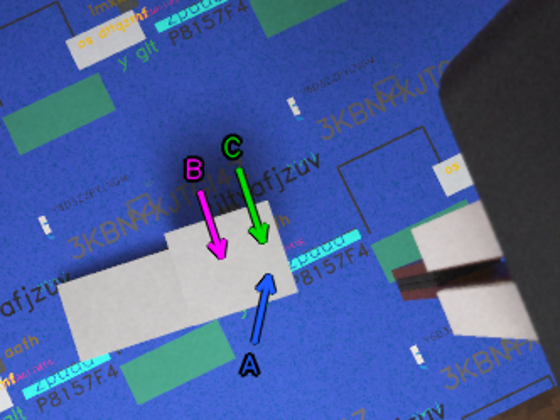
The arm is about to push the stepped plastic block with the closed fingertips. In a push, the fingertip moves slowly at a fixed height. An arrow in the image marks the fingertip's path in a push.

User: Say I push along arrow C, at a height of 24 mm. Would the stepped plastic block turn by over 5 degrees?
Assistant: Yes.
